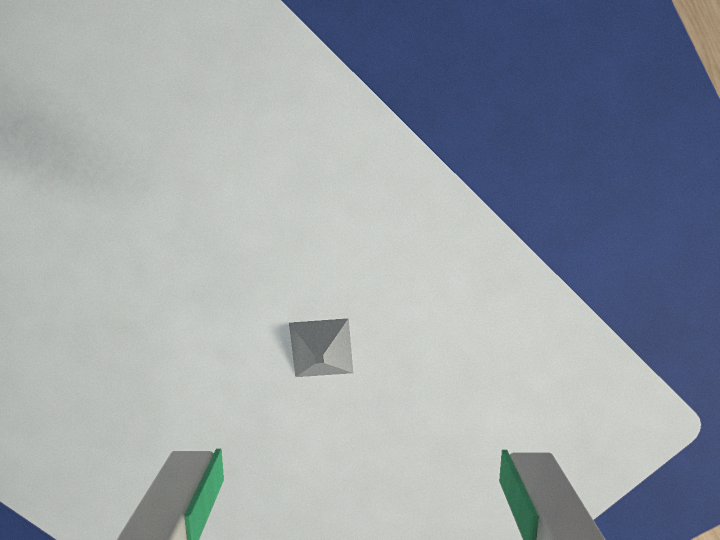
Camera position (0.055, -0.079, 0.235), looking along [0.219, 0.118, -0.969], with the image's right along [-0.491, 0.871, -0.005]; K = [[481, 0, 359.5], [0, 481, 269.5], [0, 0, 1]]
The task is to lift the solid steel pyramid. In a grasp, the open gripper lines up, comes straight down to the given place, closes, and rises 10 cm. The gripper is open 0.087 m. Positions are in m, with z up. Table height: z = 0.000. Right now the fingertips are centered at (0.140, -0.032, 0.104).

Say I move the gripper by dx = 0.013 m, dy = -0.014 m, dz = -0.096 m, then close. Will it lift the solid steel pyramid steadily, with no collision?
No.
